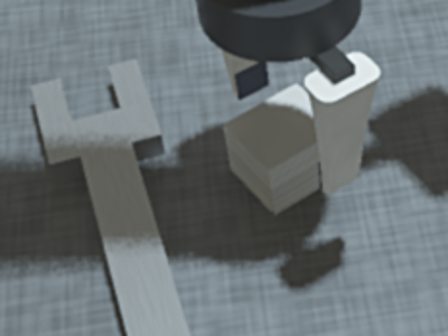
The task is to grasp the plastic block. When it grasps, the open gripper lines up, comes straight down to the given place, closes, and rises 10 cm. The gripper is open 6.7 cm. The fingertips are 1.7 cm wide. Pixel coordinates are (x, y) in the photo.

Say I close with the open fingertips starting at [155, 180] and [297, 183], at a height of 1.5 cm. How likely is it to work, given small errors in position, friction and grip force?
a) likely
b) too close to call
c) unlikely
c
